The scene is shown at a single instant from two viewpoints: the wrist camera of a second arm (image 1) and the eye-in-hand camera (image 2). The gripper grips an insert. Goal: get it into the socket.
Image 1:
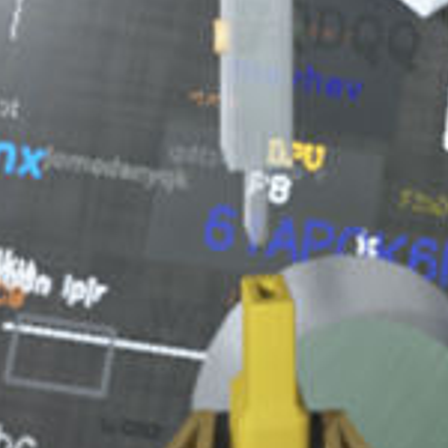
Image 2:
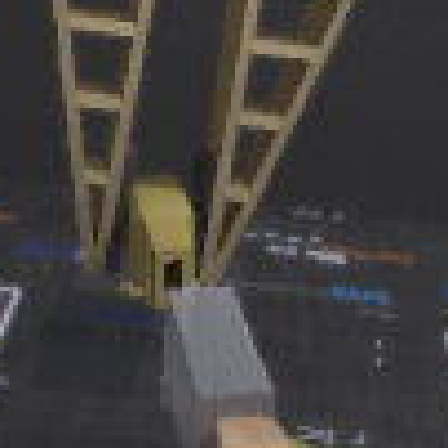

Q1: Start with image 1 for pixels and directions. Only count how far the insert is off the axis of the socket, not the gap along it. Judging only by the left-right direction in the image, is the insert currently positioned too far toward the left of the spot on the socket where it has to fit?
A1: Yes
